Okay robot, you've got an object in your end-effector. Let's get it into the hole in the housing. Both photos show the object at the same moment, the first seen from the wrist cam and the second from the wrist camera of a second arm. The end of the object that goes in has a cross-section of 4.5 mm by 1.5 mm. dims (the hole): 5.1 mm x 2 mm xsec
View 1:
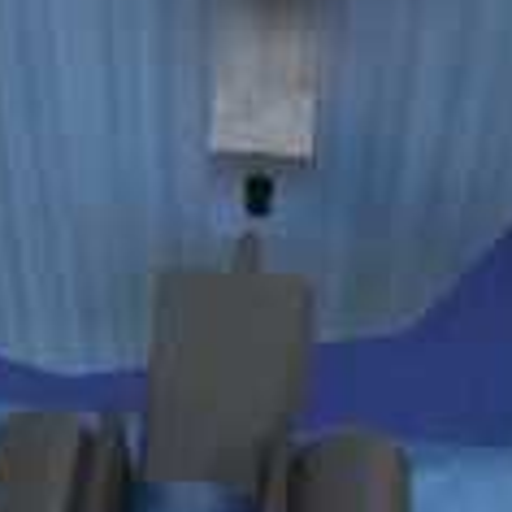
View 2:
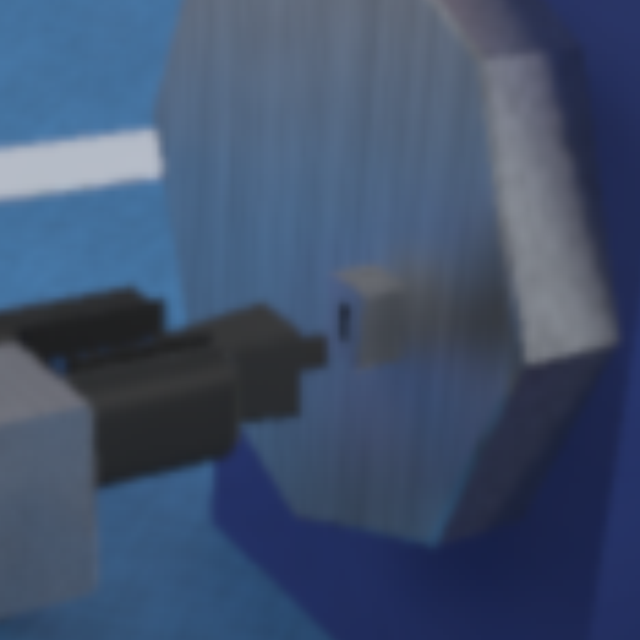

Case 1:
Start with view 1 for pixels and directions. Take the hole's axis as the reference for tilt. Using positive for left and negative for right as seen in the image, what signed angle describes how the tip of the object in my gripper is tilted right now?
-3°
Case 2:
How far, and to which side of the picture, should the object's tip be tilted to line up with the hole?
3° to the left
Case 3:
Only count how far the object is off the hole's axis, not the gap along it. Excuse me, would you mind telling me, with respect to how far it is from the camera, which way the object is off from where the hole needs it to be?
Too far from the camera
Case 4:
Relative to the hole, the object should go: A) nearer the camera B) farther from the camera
A
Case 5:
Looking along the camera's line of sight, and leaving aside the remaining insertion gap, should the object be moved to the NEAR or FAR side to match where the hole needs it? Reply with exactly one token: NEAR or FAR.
NEAR
